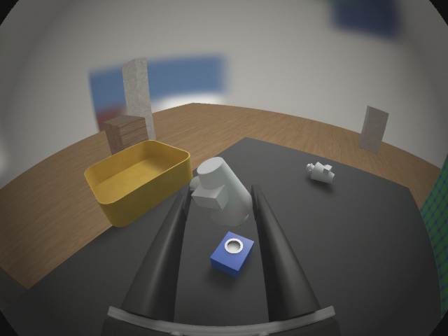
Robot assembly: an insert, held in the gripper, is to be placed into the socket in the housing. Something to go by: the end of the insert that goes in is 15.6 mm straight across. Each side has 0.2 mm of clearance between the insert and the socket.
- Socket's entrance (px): x=233, y=245
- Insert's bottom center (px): x=238, y=220
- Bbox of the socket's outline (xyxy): [227, 240, 240, 251]
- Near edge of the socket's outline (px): x=233, y=251
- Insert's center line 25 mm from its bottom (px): x=229, y=202
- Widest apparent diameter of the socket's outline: 14 px
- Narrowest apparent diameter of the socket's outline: 11 px
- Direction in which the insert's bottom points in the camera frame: [0.37, 0.80, 0.48]
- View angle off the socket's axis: 32°
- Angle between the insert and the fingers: 91°
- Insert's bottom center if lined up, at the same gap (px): x=235, y=219
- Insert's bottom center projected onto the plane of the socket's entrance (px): x=236, y=246
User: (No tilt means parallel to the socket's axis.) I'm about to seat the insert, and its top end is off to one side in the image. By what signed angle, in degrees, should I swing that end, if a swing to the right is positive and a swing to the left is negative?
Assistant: 21°
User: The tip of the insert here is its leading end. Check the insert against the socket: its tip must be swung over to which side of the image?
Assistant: Left
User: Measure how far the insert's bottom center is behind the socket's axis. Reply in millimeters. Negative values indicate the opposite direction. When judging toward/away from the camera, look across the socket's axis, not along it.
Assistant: 0
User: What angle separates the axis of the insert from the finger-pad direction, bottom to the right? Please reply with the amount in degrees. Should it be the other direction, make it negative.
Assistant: 21
